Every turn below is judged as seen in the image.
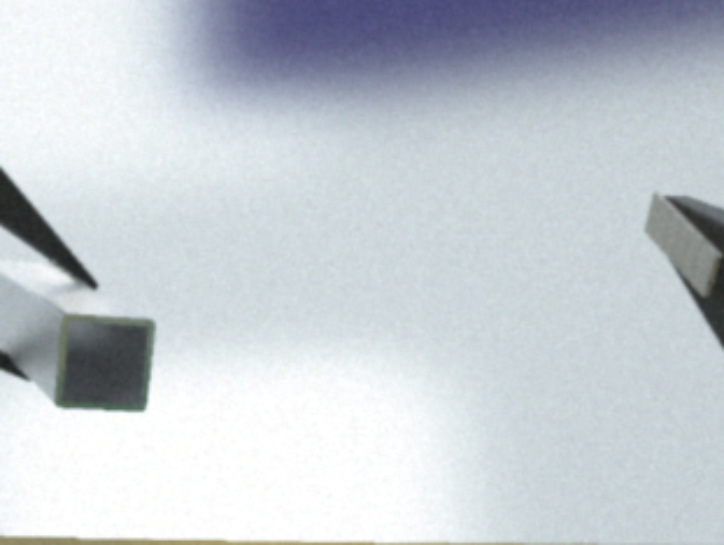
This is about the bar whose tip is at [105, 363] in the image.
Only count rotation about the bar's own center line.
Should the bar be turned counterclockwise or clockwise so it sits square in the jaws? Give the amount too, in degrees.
clockwise, 32°
